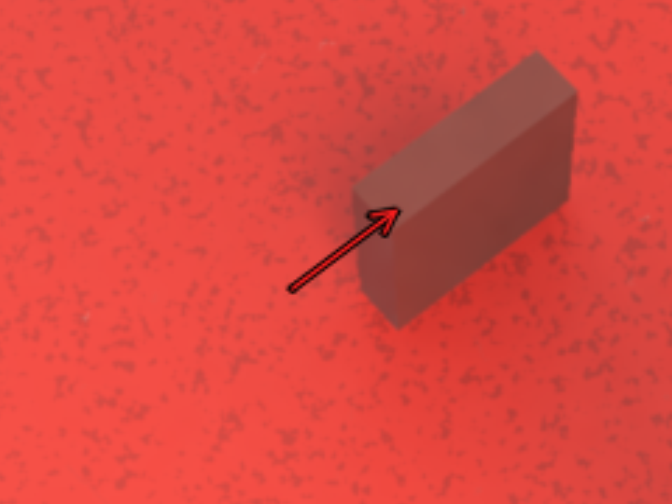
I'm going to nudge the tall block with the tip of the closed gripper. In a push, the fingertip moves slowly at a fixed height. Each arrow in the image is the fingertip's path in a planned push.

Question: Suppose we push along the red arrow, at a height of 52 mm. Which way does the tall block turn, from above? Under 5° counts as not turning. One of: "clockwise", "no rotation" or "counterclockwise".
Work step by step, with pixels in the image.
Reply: The push goes from (291, 288) to (395, 211).
In the image, it goes mostly right.
The center of mass is at (465, 193). Projected to the push's height, it's at (465, 160).
The push's line passes through the center of mass.
Pushing right, through the center of mass, slides it with almost no turn.
Answer: no rotation
